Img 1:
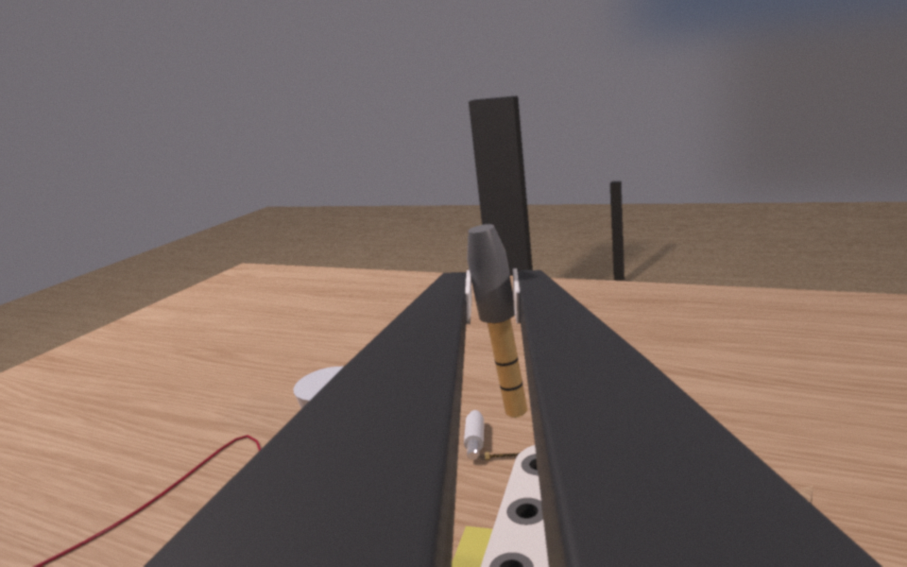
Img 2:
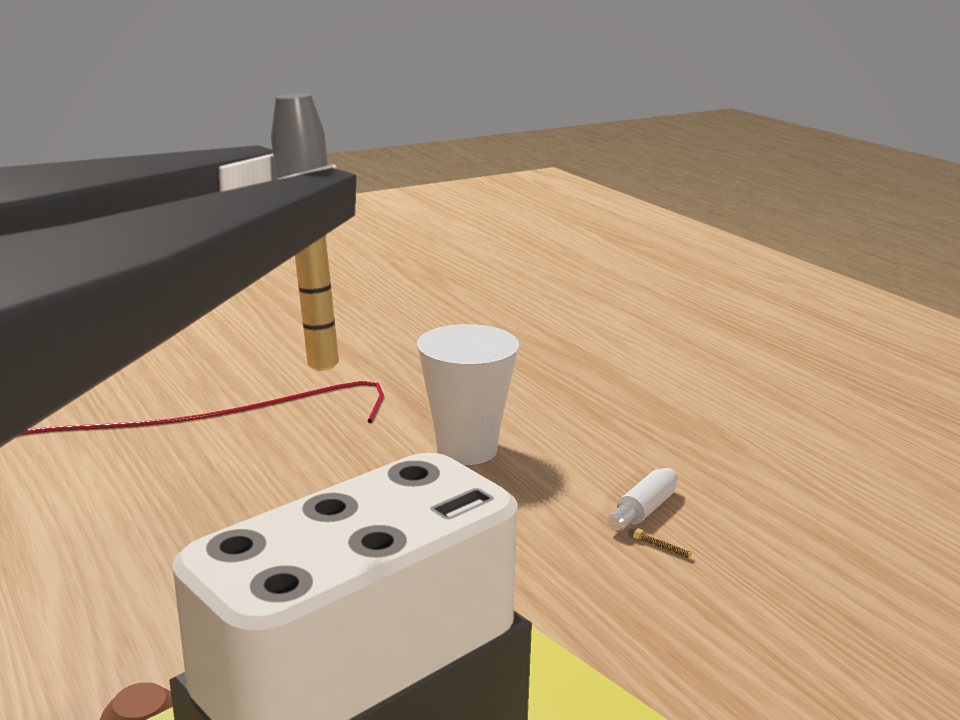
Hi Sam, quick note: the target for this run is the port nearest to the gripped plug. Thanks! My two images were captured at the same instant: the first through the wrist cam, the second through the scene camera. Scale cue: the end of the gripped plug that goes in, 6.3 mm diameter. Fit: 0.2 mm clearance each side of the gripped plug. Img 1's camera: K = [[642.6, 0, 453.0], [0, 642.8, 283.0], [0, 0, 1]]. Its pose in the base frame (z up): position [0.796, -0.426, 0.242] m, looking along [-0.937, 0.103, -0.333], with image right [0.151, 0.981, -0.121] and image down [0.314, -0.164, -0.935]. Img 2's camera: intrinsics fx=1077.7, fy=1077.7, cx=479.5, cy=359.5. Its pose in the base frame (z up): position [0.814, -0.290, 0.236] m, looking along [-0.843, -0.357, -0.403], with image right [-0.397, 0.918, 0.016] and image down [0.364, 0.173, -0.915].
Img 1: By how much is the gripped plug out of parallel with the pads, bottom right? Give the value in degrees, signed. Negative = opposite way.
9

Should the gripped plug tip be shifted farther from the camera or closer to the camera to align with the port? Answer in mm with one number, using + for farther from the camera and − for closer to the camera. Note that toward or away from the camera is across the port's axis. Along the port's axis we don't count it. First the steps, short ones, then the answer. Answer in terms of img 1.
Img 1: bottom at [516, 413], port at [526, 511]
Img 2: bottom at [323, 366], port at [330, 507]
Let g be the gap along the axis, d the offset away from img 1's camera, and s the offset to the right in img 1
s ≈ 0.0 mm
In img 1 it looks 25.4 mm out along the axis: 0.77 g + 0.64 d = 25.4
In img 2 it looks 0.0 mm across the axis (right is positive): 0.68 d + 0.73 s = 0.0
Solving: g = 33.0 mm, d = 0.0 mm
=> 0.0

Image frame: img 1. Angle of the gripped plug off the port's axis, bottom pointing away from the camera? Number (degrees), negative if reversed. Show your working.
If it were straight, the gripped plug would be seen about 59° from end-on
It's seen about 58° from end-on
Its upper end leans 59 - 58 = 1° closer to the camera, so its bottom points farther from the camera
=> 1

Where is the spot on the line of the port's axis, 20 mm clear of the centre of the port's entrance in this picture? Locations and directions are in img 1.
[521, 453]

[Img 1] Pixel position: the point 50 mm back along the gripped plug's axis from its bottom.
[483, 242]

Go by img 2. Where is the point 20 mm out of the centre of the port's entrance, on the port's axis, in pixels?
[326, 423]

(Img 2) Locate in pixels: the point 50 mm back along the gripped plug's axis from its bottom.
[295, 116]

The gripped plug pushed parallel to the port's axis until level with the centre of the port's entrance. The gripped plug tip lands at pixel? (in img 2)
[330, 507]

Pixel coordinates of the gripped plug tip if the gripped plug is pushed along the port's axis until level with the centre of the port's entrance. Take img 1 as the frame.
[526, 511]
